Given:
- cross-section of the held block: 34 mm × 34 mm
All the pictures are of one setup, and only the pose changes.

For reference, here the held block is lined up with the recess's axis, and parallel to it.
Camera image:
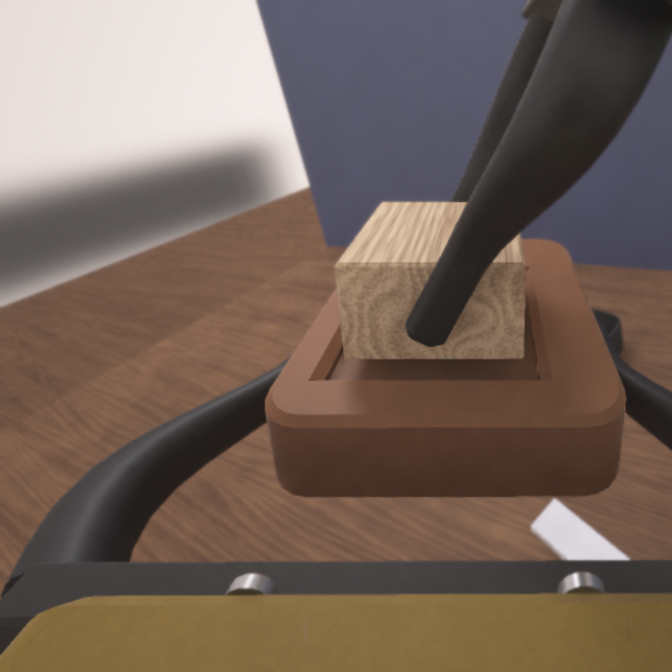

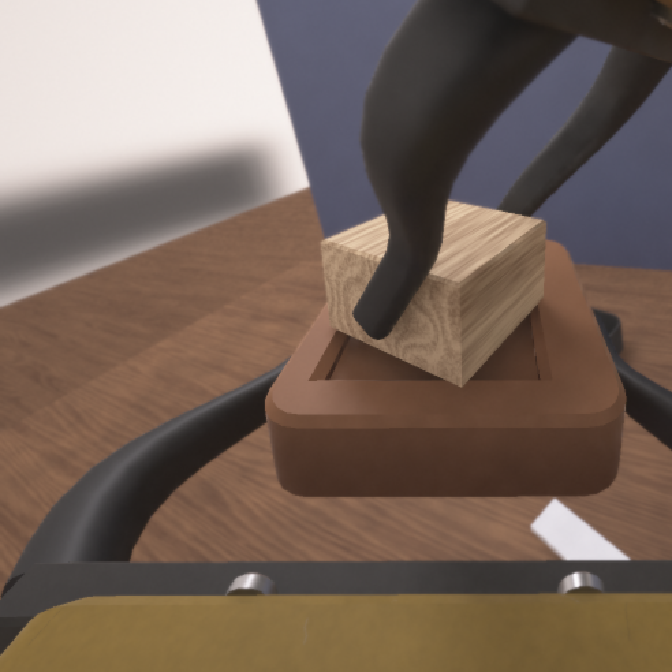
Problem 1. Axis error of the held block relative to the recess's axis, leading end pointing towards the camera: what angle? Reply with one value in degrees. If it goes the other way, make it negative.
0
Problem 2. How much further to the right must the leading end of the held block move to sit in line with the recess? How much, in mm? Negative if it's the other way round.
0
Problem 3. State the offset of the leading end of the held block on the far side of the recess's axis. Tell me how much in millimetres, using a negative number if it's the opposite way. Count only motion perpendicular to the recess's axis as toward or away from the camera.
-1
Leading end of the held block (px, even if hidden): [443, 313]

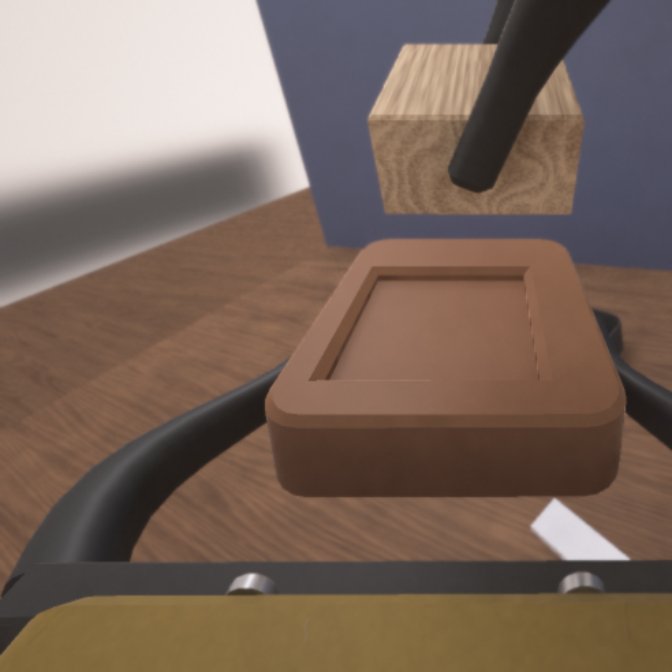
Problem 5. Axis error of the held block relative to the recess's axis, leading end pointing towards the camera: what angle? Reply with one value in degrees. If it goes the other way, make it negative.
-20
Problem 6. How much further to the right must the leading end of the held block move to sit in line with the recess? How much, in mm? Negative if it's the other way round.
-9
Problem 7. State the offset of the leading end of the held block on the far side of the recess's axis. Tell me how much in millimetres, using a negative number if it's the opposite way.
3
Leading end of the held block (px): [480, 164]

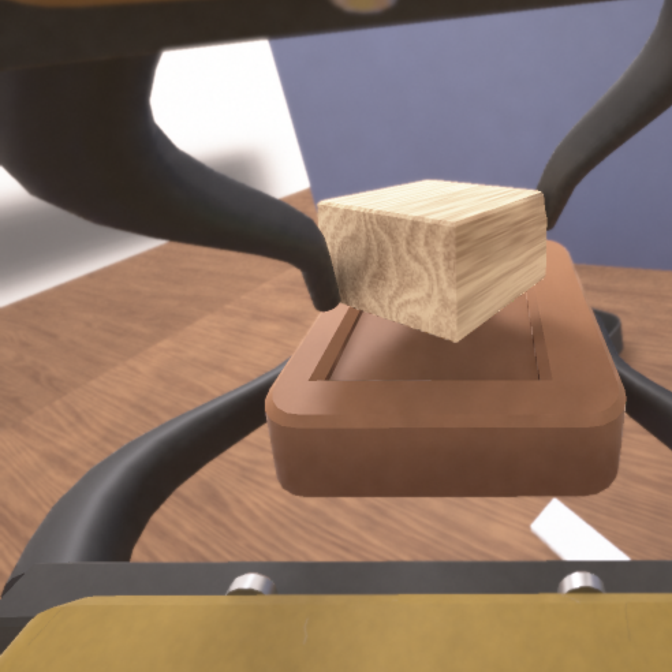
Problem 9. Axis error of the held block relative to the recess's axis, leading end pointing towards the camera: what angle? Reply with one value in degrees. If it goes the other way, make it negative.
7
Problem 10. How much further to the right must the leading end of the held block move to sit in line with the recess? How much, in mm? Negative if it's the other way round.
0
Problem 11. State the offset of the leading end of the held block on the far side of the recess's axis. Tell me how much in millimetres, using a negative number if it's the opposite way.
-3
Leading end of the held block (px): [440, 288]

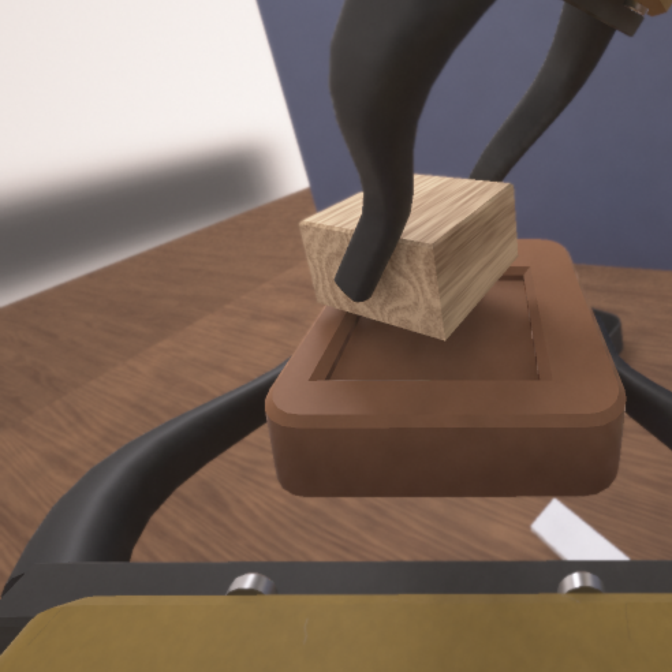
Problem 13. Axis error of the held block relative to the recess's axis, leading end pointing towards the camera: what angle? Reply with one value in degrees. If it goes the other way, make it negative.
-2
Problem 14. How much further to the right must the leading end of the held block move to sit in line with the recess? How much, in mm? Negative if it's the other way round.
4
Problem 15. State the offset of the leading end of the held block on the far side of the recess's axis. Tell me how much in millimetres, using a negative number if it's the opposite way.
7
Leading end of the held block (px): [424, 280]

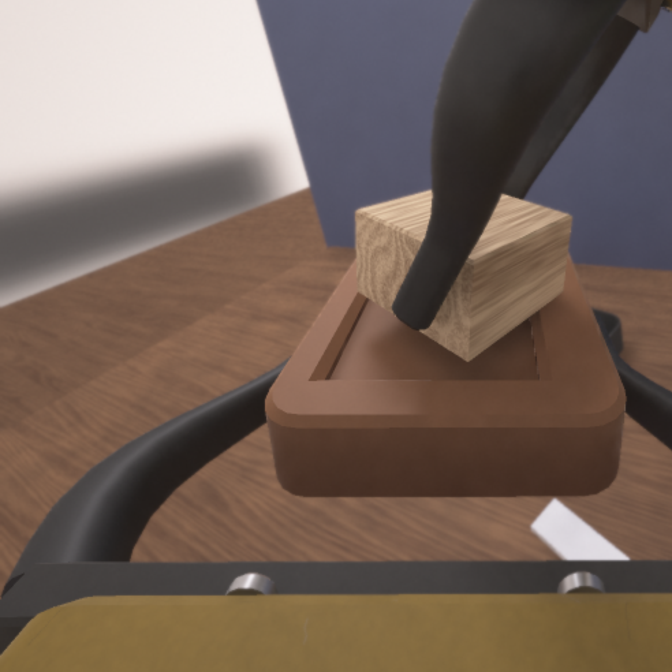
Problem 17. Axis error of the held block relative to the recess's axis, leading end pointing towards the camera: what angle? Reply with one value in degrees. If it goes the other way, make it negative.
0
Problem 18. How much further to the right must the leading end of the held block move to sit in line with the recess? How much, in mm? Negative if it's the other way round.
-5
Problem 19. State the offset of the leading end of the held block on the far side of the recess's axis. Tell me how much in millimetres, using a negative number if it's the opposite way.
3
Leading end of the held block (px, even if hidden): [462, 293]

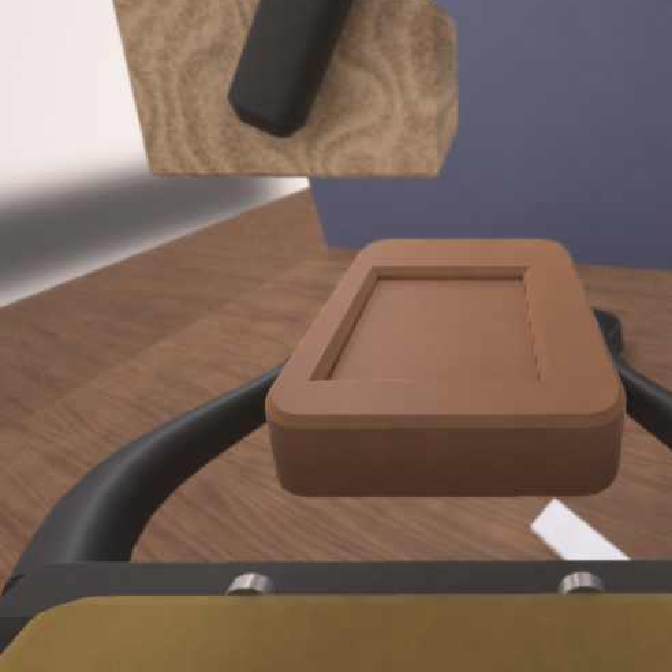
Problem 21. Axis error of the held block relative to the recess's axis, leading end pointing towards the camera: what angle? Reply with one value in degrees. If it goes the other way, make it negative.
0
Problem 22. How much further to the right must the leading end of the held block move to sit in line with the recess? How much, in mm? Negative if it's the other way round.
17
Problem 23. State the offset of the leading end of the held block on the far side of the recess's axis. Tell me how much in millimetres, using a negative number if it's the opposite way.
-17
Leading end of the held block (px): [341, 149]
